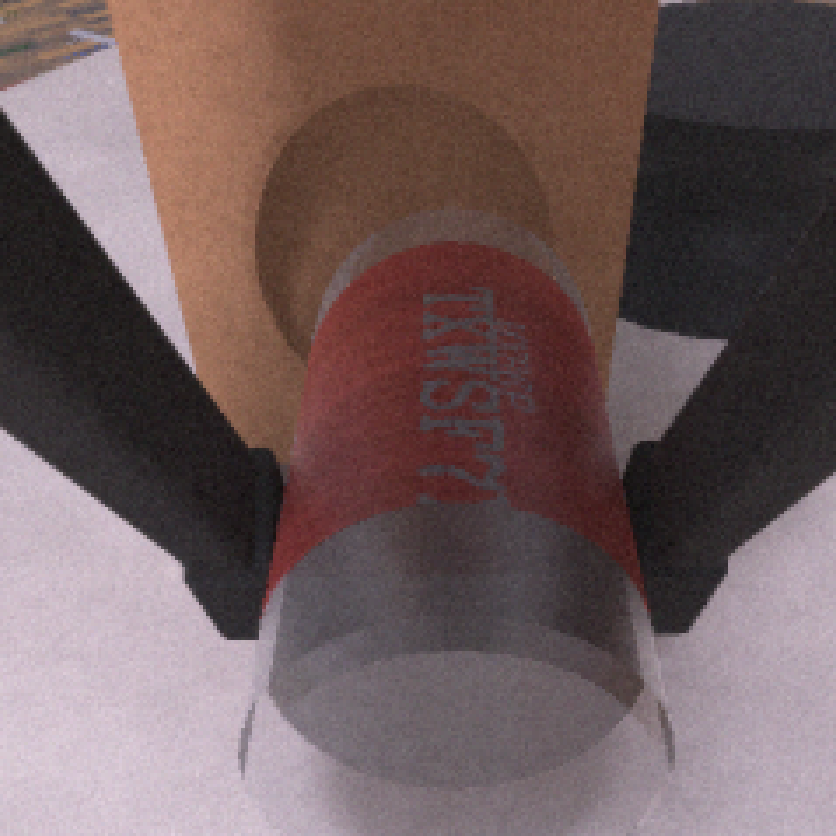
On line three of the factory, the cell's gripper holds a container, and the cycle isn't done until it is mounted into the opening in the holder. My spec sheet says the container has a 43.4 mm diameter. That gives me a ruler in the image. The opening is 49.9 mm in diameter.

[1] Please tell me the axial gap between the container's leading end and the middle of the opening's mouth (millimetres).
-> 18
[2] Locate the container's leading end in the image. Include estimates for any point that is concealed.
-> (451,357)
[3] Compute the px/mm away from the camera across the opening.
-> 6.4
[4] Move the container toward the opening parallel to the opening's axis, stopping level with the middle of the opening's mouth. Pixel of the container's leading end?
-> (451,303)
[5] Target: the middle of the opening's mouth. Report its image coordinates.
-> (404,271)
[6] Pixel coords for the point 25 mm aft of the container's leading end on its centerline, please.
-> (452,444)
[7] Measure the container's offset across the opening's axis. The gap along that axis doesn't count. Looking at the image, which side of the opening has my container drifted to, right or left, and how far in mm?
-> Right, 8 mm
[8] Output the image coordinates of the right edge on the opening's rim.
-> (553,277)
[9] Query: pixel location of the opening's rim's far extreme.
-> (404,411)
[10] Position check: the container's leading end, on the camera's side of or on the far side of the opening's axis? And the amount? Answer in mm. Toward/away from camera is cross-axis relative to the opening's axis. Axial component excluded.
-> 5 mm to the far side
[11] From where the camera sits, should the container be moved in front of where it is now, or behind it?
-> in front
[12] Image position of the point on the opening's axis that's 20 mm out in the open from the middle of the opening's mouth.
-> (401,328)
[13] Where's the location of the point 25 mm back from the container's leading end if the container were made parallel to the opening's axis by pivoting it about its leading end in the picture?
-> (452,444)
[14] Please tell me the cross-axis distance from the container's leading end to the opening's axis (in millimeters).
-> 9
